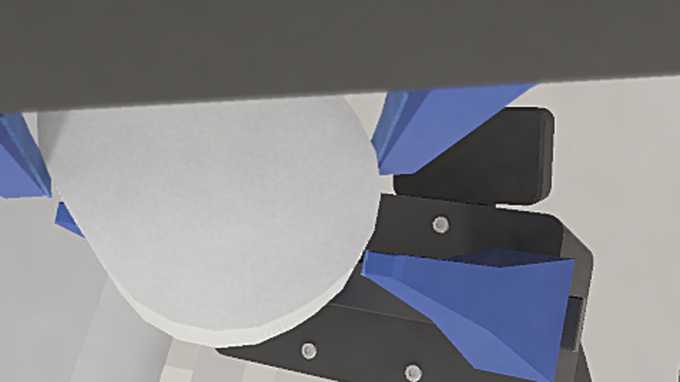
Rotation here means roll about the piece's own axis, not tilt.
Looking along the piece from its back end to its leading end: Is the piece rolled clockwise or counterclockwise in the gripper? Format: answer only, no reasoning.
Counterclockwise
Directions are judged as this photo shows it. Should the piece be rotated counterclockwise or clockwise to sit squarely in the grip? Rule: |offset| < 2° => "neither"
Clockwise
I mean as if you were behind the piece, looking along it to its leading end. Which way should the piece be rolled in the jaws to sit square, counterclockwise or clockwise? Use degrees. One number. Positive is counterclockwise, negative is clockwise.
-29
